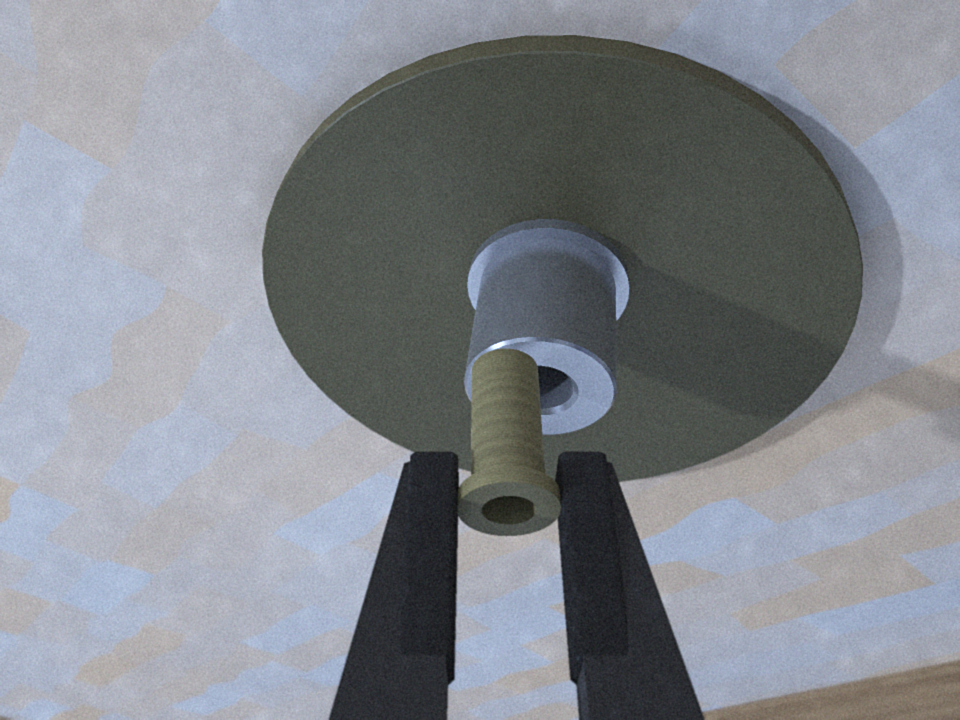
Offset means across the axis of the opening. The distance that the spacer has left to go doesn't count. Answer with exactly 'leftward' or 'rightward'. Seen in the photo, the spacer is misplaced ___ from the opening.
leftward

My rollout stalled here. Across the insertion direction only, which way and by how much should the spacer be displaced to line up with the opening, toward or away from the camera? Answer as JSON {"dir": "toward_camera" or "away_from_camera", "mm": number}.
{"dir": "away_from_camera", "mm": 8.6}

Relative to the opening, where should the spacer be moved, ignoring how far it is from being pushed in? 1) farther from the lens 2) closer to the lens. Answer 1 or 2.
1

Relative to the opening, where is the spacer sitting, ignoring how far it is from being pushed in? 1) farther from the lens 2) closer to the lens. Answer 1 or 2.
2

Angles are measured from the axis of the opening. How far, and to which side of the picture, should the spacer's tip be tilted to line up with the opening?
6.5° to the right

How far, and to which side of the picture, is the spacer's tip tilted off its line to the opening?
6.5° to the left
